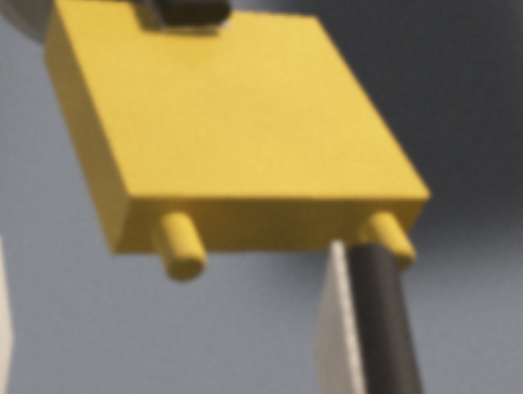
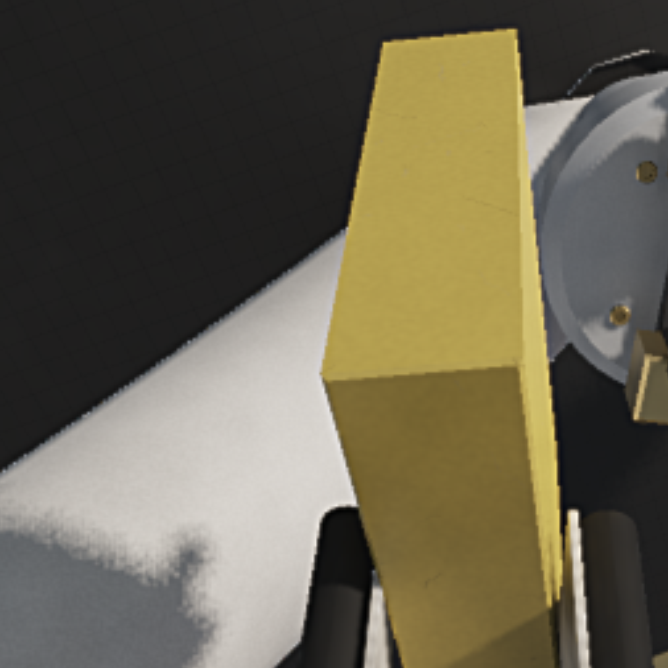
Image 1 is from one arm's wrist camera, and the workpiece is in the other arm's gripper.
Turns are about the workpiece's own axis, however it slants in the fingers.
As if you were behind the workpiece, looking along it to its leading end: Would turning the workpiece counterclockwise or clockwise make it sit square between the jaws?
clockwise
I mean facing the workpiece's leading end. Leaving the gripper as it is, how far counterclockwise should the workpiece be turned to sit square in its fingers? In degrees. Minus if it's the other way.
8.1
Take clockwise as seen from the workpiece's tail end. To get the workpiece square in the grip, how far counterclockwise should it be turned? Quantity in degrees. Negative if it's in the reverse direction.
-8.1
